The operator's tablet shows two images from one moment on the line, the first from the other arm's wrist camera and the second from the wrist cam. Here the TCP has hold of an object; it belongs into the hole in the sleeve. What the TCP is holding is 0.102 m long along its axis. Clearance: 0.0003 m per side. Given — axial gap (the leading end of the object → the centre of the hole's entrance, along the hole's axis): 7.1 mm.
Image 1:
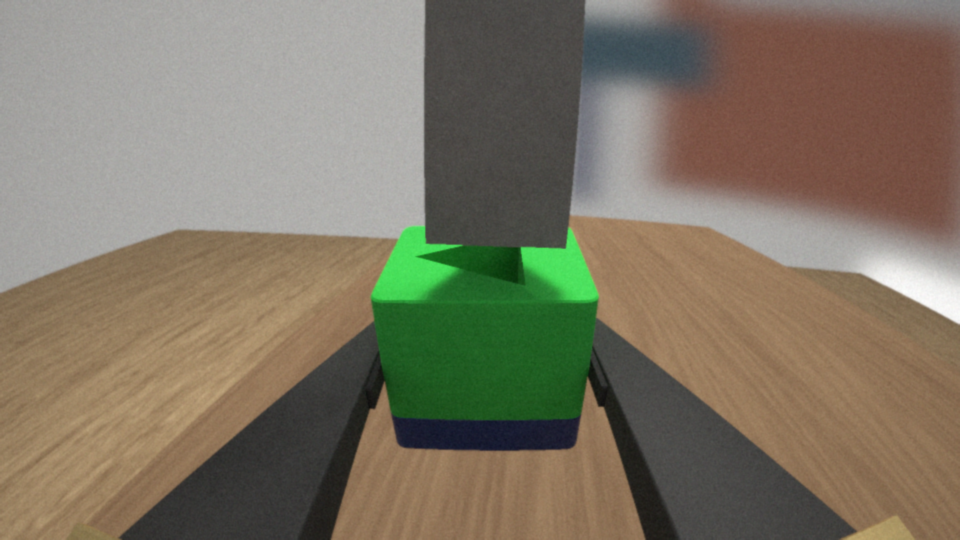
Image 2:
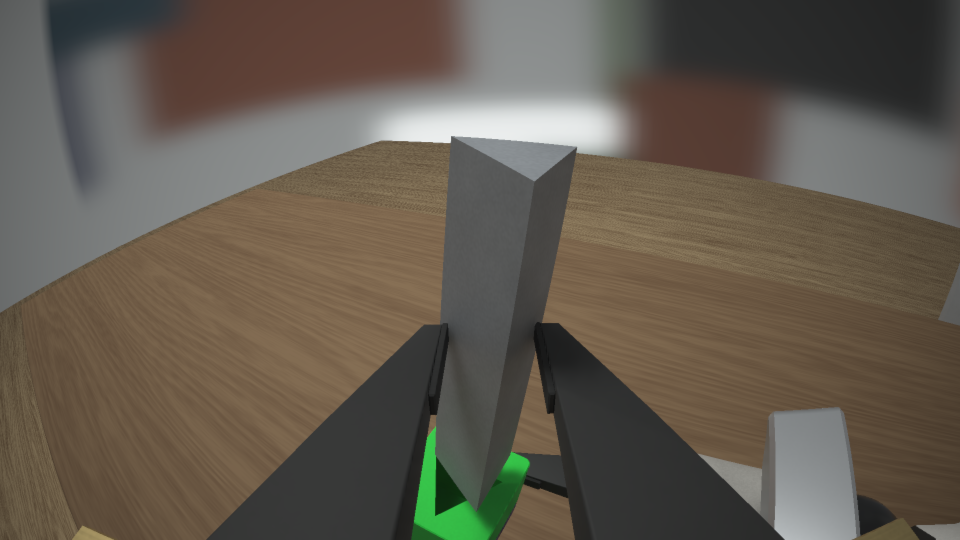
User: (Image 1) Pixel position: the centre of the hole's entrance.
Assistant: (485, 256)
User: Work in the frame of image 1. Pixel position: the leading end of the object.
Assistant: (495, 231)
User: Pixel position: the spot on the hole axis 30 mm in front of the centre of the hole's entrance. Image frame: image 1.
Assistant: (483, 107)
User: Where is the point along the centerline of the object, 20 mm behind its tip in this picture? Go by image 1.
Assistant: (499, 126)
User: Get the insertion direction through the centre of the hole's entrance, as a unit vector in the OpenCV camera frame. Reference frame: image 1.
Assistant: [0.02, 0.90, 0.44]
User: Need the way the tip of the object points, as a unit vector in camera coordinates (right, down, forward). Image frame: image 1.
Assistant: [-0.03, 0.90, 0.43]
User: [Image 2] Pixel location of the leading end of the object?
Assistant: (473, 473)
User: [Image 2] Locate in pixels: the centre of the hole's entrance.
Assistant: (458, 482)
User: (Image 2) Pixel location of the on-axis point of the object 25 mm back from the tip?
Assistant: (481, 427)
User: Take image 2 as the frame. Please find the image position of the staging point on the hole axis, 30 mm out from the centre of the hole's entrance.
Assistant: (462, 433)
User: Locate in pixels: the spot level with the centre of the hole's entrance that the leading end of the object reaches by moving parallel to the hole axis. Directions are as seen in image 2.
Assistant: (472, 483)
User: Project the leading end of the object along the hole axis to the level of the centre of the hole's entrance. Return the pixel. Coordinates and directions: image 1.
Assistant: (495, 265)
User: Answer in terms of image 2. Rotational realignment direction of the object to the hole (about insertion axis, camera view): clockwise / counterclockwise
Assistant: clockwise
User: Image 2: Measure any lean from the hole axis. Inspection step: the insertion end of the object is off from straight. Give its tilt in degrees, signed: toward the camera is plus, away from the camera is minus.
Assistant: 3°
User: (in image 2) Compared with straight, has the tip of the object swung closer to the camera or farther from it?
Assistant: closer
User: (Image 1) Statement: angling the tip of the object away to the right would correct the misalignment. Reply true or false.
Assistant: true
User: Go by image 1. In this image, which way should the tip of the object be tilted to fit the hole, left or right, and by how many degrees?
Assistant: Right, 3 degrees
